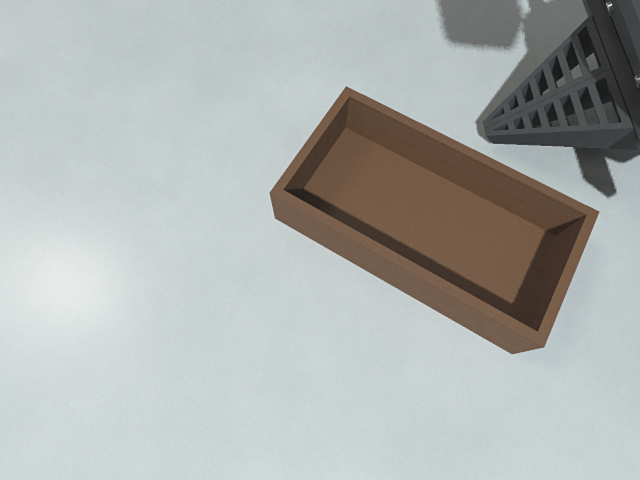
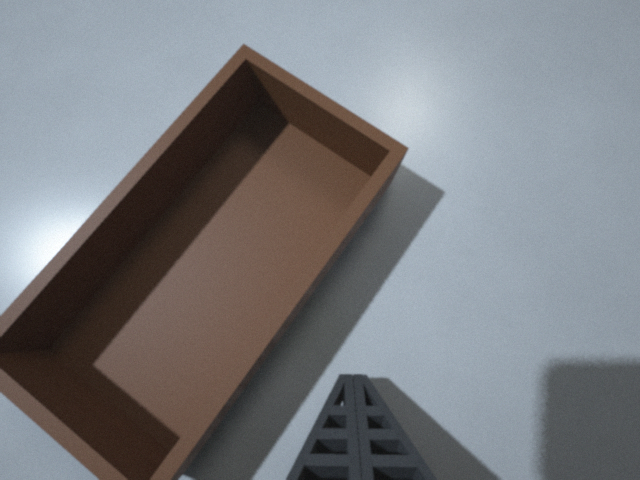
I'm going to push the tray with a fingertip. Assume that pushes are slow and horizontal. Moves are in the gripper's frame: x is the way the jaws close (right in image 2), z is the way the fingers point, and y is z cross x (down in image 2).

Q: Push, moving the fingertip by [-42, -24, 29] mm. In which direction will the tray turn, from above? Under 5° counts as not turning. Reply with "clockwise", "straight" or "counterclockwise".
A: straight
